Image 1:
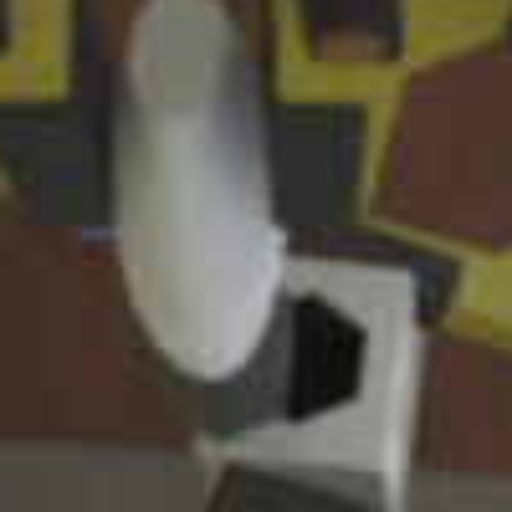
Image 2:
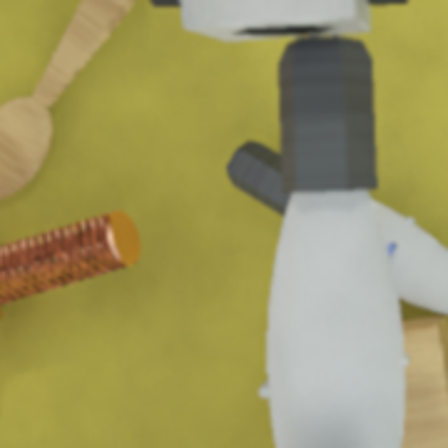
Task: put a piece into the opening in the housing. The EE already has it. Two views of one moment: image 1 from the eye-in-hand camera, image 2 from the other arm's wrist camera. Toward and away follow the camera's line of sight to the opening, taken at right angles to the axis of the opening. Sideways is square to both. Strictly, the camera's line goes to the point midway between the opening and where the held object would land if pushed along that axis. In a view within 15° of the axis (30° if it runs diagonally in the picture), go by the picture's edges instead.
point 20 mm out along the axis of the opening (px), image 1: (289,311)
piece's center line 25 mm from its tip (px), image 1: (219,327)
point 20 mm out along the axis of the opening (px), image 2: (292,144)
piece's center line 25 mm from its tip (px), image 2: (329,175)
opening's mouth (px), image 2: (284,30)
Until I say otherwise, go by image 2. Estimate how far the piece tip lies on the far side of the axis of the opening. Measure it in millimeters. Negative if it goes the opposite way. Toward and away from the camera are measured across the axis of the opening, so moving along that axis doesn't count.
8
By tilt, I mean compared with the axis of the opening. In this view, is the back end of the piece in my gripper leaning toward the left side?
Yes
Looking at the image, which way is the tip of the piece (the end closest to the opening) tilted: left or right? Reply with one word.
right
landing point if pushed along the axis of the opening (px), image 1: (230,388)
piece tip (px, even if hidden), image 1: (229,385)
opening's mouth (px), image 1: (302,357)
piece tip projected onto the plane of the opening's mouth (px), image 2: (323,33)
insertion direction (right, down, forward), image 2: [-0.06, -1.00, -0.05]
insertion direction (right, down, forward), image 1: [-0.05, 0.20, 0.98]
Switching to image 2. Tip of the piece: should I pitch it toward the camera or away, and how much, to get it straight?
Toward, 4°
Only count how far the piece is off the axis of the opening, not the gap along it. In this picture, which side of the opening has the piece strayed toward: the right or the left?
It has strayed toward the right.
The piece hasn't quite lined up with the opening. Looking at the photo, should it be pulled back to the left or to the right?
It should be pulled back to the left.
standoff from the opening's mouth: 2 mm
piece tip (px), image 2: (324,41)
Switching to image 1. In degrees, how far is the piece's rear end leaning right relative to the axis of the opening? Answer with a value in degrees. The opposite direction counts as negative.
4
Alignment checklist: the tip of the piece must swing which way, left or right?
right
